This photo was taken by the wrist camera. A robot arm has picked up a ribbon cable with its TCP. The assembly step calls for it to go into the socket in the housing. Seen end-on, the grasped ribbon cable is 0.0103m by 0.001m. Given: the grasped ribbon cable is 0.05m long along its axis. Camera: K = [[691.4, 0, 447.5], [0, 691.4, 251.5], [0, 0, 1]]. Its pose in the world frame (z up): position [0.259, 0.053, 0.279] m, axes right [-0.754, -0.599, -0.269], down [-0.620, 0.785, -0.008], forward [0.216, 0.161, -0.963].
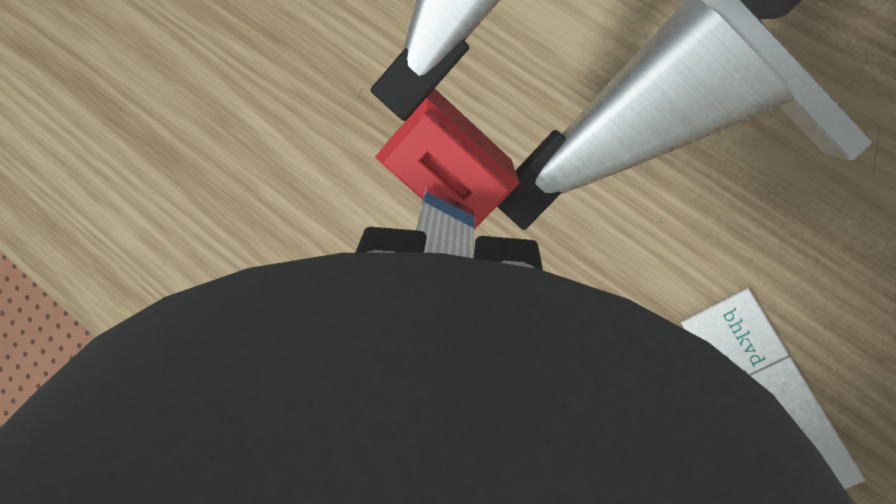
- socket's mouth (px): (445, 176)
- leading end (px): (450, 200)
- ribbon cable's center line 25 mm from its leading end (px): (444, 247)
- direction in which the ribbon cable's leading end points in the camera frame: [0.04, -0.37, 0.93]
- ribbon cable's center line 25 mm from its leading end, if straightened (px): (444, 235)
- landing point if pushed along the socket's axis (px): (450, 198)
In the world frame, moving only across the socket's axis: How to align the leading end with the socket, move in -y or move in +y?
-y
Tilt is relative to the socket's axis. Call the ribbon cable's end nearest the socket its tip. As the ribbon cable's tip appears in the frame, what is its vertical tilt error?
Tip tilted up
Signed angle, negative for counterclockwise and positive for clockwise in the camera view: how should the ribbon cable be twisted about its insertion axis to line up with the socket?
14°
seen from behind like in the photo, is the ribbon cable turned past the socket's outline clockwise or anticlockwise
anticlockwise
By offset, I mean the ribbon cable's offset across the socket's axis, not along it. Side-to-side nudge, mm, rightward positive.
-0.9 mm
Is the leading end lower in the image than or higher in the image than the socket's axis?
lower
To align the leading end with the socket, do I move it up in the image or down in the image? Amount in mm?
up, 4.2 mm
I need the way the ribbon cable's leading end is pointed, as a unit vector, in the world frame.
[0.40, -0.16, -0.90]
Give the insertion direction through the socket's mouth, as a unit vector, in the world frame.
[0.36, -0.10, -0.93]
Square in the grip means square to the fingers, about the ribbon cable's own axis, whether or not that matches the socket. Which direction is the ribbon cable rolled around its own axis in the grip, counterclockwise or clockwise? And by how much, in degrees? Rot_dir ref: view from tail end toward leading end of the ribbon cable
clockwise, 24°
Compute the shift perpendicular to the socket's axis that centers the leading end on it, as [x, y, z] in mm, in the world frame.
[2.9, -2.8, 1.5]
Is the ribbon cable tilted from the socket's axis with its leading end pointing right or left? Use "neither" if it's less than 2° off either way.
neither
